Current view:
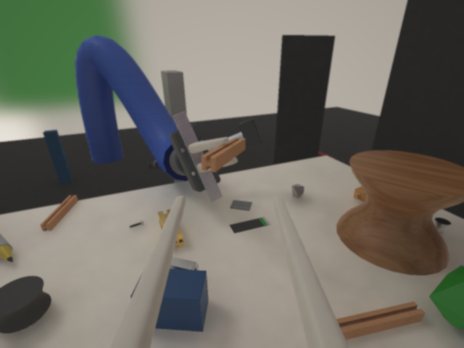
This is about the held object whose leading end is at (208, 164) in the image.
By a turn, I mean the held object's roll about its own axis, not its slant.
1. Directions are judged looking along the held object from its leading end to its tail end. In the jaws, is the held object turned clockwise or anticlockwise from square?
clockwise

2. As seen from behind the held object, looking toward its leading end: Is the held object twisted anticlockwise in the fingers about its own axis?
yes
